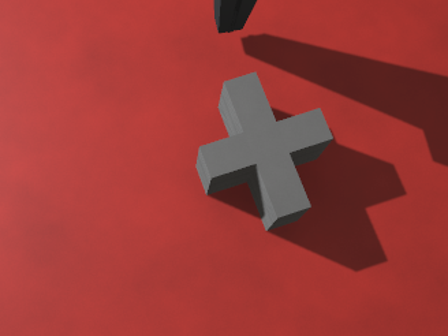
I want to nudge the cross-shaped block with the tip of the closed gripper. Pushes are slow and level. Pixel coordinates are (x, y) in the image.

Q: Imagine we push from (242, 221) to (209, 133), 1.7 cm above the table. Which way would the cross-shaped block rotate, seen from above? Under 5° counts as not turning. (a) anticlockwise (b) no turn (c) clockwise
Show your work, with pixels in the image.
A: In the image, it goes mostly up.
The center of mass is at (261, 153).
The push's line passes left of the center of mass.
Pushing up, left of the center of mass, turns it clockwise.
Answer: c
